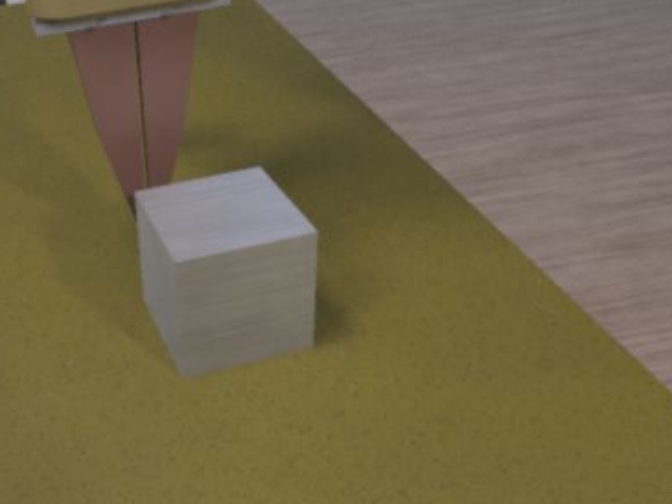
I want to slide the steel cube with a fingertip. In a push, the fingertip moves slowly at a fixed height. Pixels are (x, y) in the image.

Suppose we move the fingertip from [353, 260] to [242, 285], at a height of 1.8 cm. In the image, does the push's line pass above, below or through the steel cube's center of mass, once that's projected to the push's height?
Through it

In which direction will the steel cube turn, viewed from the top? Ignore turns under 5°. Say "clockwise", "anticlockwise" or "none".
none
